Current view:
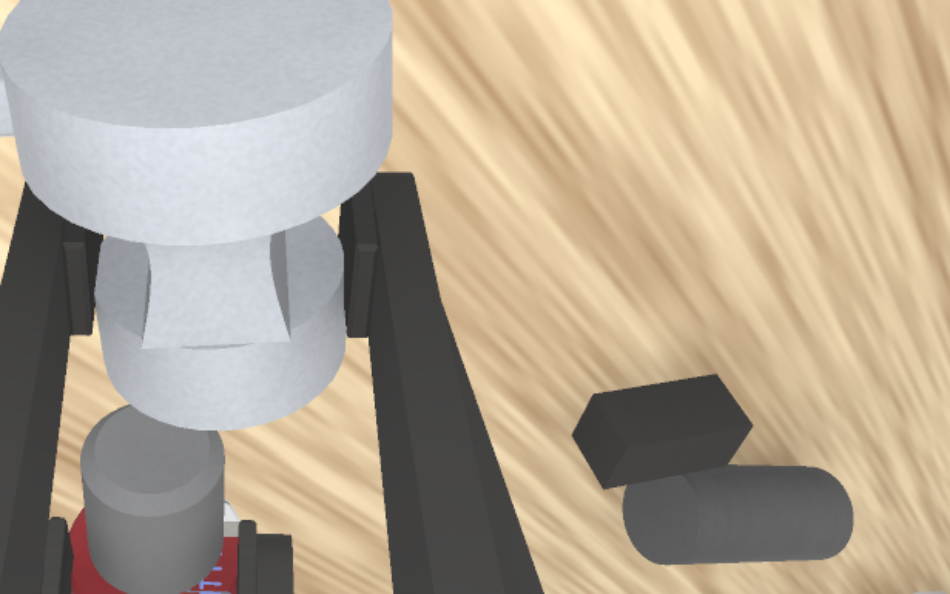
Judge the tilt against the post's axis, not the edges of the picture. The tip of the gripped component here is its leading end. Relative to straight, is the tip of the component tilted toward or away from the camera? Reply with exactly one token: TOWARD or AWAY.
TOWARD

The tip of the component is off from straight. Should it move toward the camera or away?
away

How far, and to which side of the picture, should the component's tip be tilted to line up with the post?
4° to the left

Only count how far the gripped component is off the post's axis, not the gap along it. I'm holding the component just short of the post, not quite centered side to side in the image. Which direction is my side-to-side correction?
Leftward.

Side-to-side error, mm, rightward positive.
9 mm

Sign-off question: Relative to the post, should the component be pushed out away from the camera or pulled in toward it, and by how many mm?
Out away from the camera, 6 mm

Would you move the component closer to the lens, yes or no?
No
